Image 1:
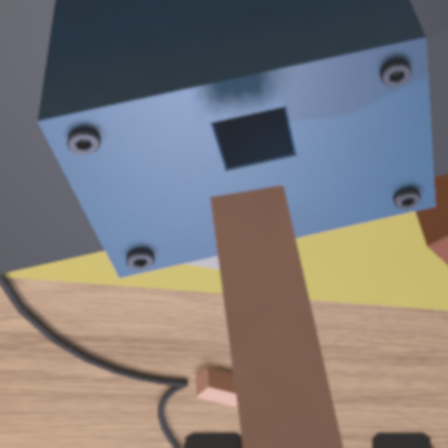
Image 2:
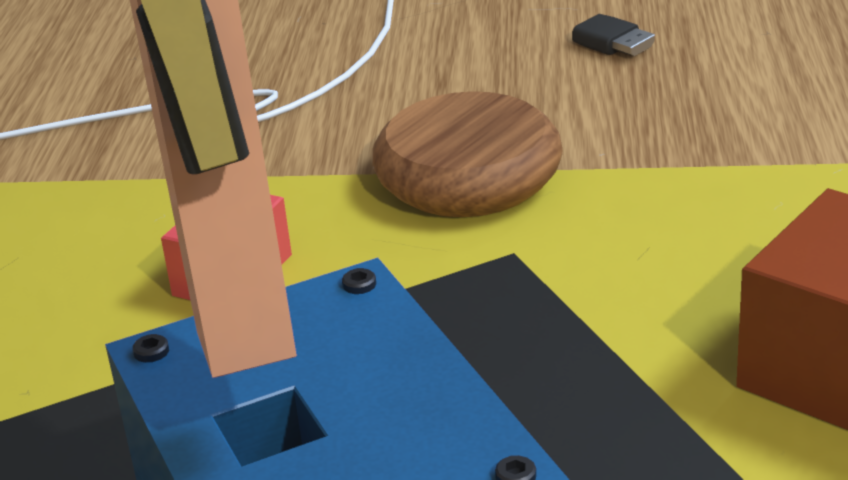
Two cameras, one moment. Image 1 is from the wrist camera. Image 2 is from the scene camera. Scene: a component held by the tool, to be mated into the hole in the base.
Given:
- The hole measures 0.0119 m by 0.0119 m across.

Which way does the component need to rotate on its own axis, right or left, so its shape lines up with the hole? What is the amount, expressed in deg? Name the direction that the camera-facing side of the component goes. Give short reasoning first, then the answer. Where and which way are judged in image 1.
Across its tip, its midline runs from (212, 218) to (284, 206)
Matched to the hole, that would run from (213, 221) to (283, 203)
So it's rolled about 8° right
Final answer: 8° left
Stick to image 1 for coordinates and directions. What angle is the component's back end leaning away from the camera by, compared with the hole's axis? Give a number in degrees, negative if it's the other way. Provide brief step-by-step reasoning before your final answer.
If it were straight, the component would be seen about 53° from end-on
It's seen about 53° from end-on
Its back end leans 53 - 53 = 0°
Final answer: 0
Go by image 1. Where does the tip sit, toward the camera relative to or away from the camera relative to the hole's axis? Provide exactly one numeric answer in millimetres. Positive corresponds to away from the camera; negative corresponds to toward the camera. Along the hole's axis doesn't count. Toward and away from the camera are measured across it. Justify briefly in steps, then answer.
Image 1: tip at (248, 212), hole at (255, 139)
Image 2: tip at (246, 346), hole at (268, 425)
Let g be the gap along the axis, d the offset away from image 1's camera, and s the offset to the right in image 1
s ≈ -2.6 mm
In image 1 it looks 10.4 mm out along the axis: 0.75 g + 0.67 d + 0.01 s = 10.4
In image 2 it looks -1.1 mm across the axis (right is positive): 0.99 d - 0.16 s = -1.1
Solving: g = 15.3 mm, d = -1.5 mm
Final answer: -1.5
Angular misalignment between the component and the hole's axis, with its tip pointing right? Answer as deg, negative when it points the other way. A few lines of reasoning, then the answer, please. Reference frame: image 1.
Tip at (248, 212)
30 mm back along its center line: (284, 416)
If it were straight, that would be at (275, 419)
The difference has a component of 9.8 px right
At about 8.47 px/mm, that's 9.8 / 8.47 = 1.2 mm
Its back end leans asin(1.2 / 30) = 2° that way, so its tip points left
Final answer: -2
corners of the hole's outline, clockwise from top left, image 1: (212, 123), (284, 107), (295, 154), (227, 170)
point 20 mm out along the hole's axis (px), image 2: (248, 303)
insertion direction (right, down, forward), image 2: [0.07, 0.84, 0.54]
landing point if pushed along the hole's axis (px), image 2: (262, 439)
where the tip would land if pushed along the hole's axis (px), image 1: (238, 135)
